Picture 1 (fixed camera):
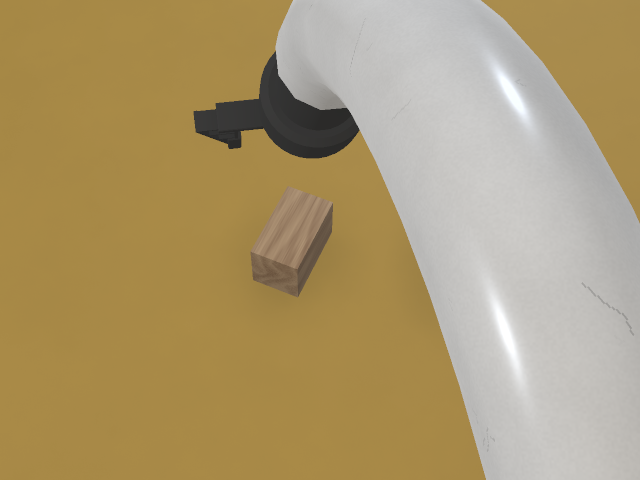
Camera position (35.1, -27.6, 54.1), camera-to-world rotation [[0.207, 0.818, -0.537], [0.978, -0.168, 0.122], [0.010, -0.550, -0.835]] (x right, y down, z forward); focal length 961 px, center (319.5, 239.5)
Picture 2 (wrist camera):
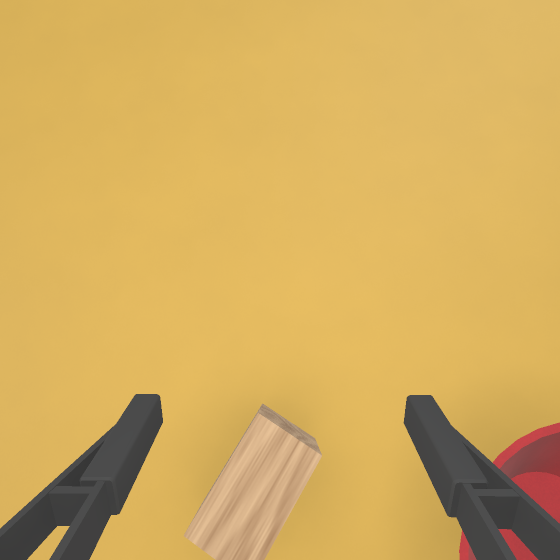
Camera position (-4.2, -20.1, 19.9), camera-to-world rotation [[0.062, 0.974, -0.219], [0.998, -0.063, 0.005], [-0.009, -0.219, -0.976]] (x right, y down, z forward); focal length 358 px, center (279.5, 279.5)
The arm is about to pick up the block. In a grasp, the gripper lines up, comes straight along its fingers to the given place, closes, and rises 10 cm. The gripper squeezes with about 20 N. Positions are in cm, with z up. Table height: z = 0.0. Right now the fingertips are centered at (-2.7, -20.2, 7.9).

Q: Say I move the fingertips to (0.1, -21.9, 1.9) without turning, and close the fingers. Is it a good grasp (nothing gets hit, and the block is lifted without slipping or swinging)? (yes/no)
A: yes
